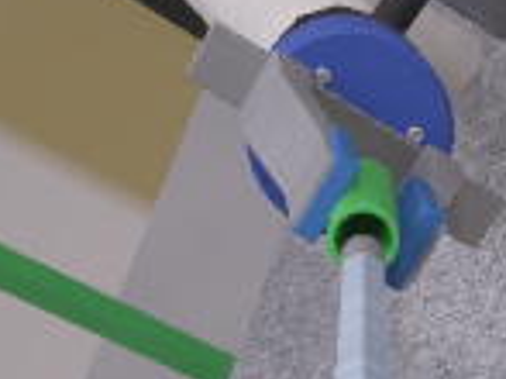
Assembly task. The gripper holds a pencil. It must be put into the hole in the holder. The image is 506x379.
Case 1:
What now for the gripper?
It's lined up and straight, so guide it straight in.
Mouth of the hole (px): (363, 240)
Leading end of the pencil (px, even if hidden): (363, 255)
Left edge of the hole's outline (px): (334, 240)
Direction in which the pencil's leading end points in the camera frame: [-0.01, -0.39, 0.92]
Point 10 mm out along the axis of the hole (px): (363, 253)
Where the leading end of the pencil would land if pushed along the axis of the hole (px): (363, 240)
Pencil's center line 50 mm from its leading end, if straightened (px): (362, 337)
